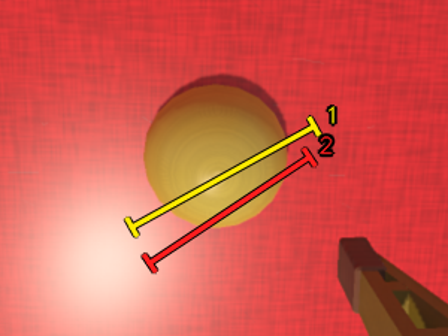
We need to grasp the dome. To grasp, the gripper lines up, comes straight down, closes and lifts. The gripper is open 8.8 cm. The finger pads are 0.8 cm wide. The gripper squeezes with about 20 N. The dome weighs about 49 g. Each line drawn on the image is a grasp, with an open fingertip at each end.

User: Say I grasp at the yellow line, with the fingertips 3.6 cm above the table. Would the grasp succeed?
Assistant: No.
